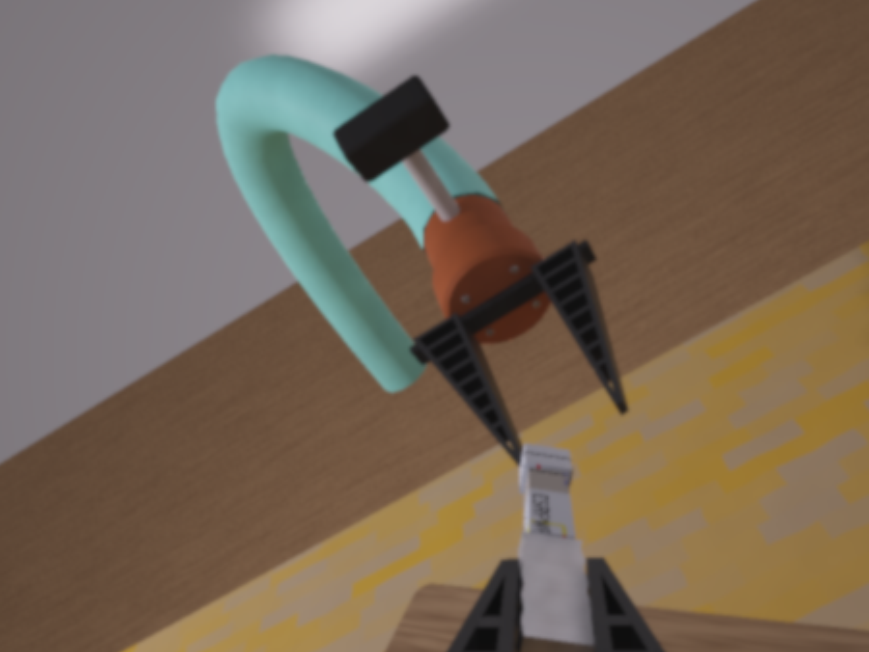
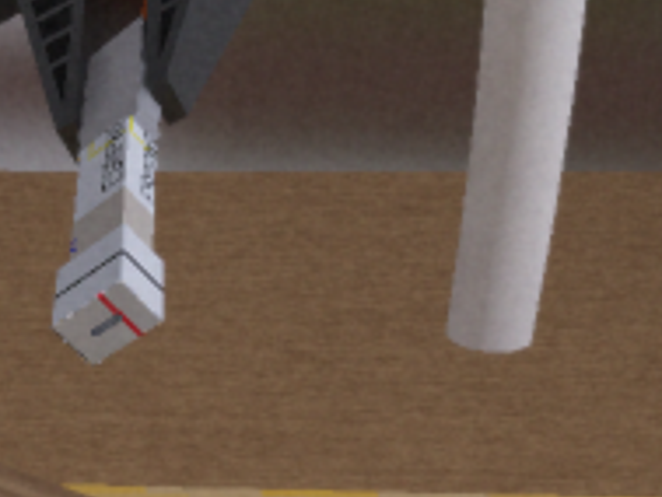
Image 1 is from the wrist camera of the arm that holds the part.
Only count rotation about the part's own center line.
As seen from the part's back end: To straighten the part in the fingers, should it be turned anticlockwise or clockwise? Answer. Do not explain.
anticlockwise
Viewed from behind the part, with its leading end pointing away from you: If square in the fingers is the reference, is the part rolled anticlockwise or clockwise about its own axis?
clockwise
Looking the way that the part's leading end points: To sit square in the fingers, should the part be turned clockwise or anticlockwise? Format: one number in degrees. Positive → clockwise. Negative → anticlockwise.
-11
